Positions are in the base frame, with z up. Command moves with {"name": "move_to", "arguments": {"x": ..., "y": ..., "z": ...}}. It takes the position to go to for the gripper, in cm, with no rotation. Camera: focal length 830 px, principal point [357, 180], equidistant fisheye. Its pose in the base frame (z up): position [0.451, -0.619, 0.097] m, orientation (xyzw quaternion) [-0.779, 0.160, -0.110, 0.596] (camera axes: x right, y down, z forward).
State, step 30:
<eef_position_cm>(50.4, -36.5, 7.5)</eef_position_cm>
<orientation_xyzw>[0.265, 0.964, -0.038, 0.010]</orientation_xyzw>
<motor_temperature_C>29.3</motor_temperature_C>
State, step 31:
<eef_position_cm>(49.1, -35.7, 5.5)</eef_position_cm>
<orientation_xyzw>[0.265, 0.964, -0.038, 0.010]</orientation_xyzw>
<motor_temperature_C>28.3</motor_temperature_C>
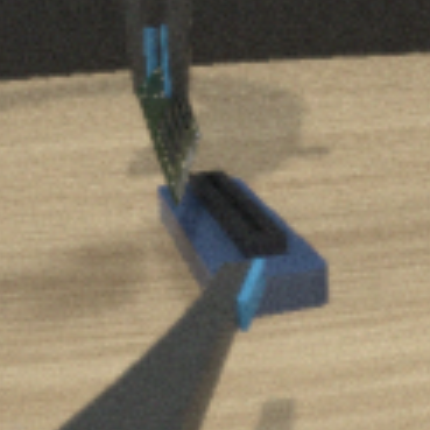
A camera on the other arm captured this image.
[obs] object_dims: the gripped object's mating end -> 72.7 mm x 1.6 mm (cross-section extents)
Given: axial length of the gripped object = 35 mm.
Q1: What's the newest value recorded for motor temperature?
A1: 28.3 C

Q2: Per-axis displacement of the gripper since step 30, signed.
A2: (-1.3, 0.8, -2.0)
